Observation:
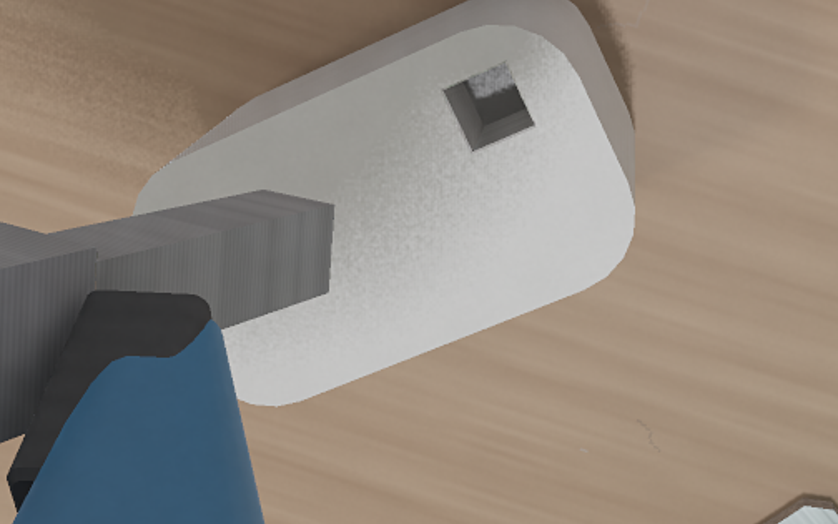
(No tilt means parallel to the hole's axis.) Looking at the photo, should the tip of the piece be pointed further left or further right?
It should be pointed further left.

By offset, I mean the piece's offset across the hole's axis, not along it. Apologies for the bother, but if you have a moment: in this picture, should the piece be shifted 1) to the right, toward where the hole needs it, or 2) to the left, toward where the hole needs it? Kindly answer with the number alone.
1

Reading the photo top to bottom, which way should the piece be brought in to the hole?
Toward the top

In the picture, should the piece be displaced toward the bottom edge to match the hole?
No

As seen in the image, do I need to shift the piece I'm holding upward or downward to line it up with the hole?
upward

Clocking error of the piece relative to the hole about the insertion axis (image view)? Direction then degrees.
CW 28 deg

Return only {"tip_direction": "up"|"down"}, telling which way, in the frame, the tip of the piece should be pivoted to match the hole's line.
{"tip_direction": "up"}

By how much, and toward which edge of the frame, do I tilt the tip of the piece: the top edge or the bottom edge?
8° toward the top edge
